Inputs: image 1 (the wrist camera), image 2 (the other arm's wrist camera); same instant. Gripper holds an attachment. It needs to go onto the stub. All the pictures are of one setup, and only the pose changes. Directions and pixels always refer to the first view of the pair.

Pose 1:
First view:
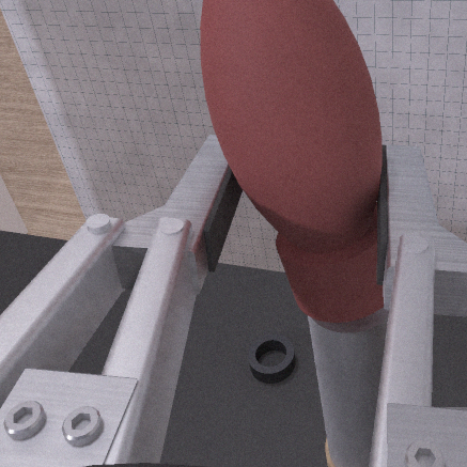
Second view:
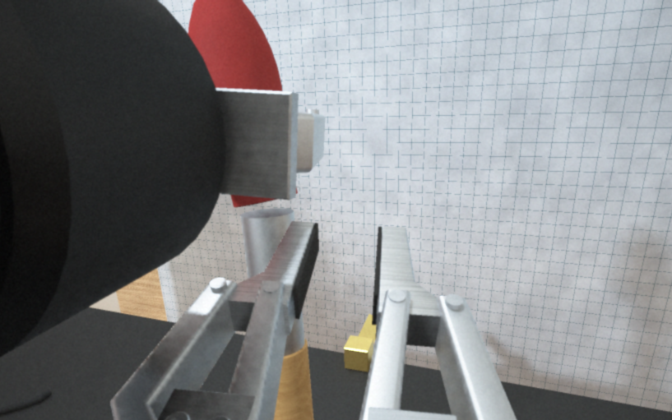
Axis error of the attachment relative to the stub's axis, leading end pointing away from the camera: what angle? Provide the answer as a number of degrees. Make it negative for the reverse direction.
-3
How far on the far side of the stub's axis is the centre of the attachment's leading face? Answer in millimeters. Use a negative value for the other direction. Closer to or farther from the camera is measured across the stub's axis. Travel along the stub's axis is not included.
0.1
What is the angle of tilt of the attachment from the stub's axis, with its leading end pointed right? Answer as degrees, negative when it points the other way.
9
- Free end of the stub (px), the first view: [349, 299]

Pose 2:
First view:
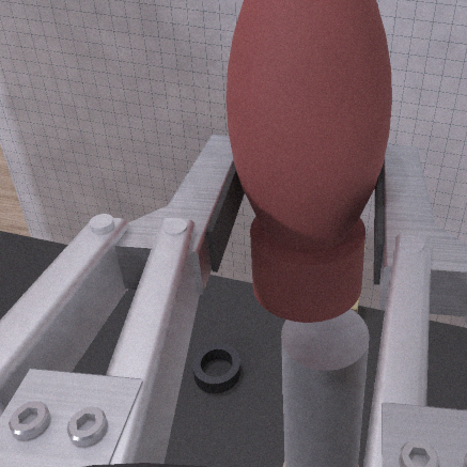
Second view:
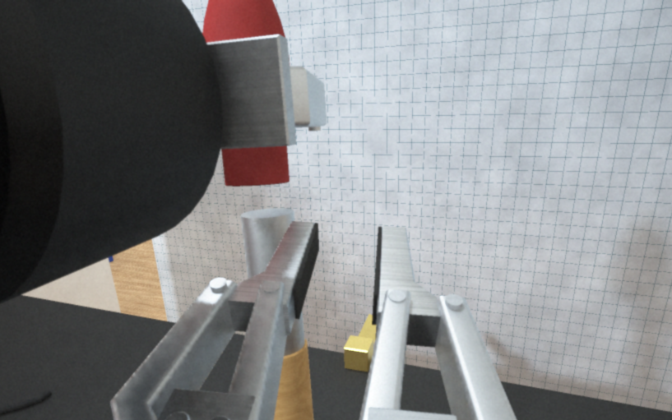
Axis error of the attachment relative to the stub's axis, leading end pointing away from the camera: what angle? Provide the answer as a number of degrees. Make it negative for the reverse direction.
-2
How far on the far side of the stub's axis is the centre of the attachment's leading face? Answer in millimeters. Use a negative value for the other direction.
5.8
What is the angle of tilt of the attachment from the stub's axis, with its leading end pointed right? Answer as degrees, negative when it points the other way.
0
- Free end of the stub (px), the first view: [325, 333]

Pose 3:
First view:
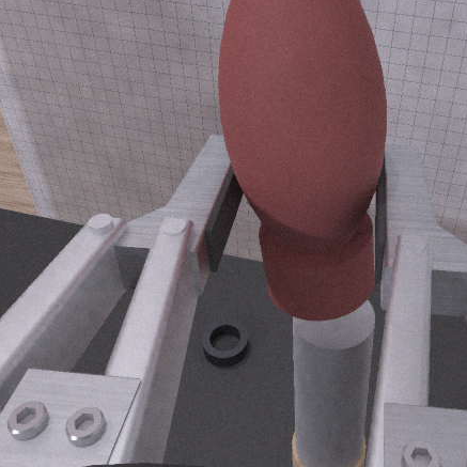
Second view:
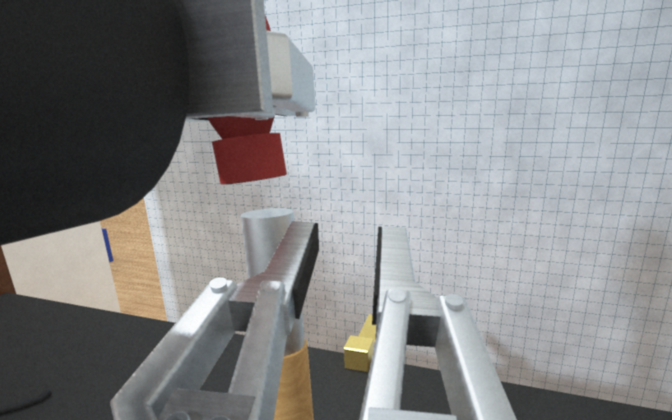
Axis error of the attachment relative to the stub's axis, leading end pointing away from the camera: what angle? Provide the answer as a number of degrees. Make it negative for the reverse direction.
-1
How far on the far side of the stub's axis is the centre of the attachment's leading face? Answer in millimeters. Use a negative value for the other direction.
-1.3
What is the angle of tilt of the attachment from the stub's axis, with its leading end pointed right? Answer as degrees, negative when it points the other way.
5
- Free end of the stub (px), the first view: [333, 315]

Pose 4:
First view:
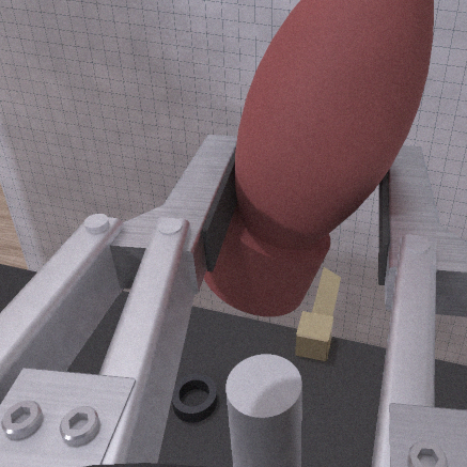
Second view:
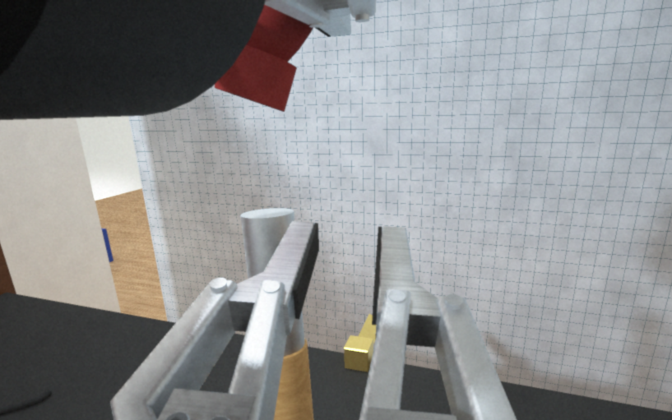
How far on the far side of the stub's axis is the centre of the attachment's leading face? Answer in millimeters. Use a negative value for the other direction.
-4.5
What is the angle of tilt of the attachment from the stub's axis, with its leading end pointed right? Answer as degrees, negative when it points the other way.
-22
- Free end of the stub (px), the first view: [264, 384]
